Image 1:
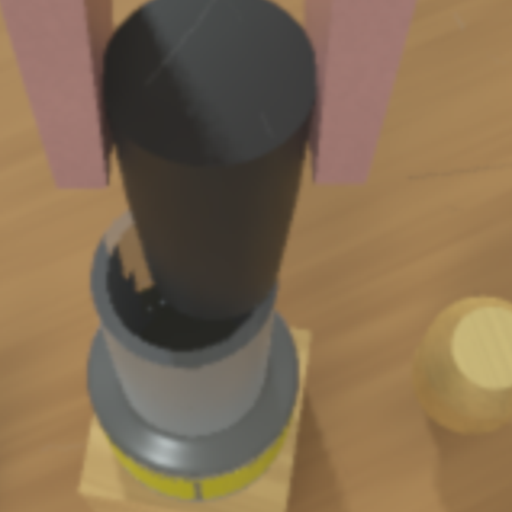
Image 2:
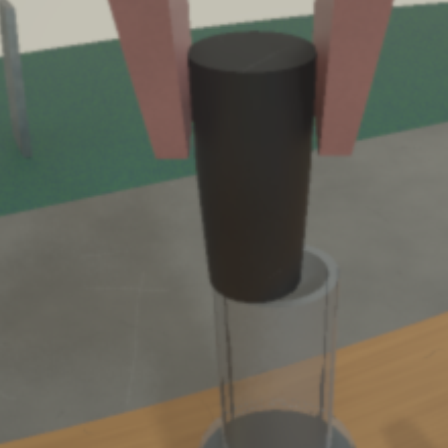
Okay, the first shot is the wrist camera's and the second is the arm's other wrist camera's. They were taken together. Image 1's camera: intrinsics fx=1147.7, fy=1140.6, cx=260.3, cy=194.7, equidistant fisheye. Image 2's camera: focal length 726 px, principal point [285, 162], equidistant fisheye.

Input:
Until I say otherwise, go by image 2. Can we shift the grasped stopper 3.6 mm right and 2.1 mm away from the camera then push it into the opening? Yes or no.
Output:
No. Tilt the grasped stopper's top 3.9 degrees away from the camera, pivoting on its tip. Then make that move, and guide it straight in.
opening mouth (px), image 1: [184, 277]
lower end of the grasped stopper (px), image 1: [214, 257]
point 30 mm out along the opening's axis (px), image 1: [174, 172]
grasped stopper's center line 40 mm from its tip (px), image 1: [209, 71]
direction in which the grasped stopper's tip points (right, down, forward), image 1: [-0.02, 0.45, 0.89]
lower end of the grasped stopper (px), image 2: [255, 275]
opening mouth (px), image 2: [275, 271]
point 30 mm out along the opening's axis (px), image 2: [274, 107]
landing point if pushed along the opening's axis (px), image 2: [255, 278]
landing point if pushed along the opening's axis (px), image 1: [214, 259]
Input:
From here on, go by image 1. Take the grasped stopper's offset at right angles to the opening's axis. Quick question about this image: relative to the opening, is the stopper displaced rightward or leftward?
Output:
It's displaced rightward.
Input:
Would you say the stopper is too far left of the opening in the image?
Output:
No
